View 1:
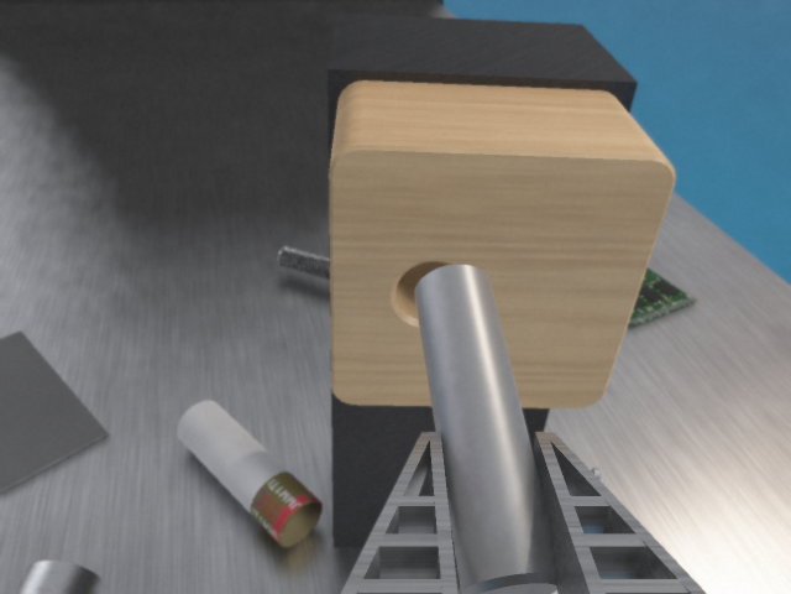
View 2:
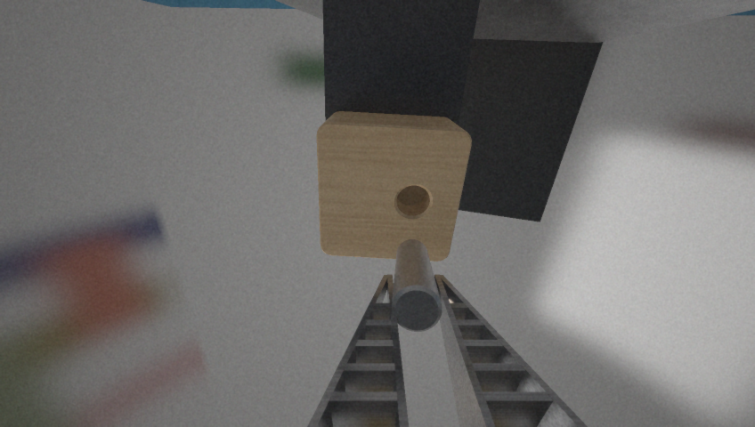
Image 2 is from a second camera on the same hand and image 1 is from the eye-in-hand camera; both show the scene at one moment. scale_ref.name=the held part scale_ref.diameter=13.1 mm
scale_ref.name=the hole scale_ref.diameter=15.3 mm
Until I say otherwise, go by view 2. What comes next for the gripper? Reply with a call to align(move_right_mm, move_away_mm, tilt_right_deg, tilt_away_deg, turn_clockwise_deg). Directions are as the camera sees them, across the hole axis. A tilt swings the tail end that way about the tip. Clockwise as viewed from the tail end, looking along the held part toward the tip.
align(5.1, -15.0, 1, 18, 0)
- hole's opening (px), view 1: (432, 296)
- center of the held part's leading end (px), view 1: (451, 284)
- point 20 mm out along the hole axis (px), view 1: (440, 361)
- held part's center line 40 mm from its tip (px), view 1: (498, 519)
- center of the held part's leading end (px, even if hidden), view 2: (412, 253)
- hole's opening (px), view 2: (413, 202)
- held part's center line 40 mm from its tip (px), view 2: (415, 294)
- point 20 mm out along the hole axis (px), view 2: (418, 222)
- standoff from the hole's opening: 18.2 mm
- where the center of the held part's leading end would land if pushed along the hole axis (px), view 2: (408, 232)
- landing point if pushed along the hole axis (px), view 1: (442, 229)
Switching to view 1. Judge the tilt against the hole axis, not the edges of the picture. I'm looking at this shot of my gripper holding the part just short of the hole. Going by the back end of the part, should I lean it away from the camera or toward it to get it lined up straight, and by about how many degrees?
Toward the camera, 18°
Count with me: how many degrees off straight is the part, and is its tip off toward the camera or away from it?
18 degrees, toward the camera.
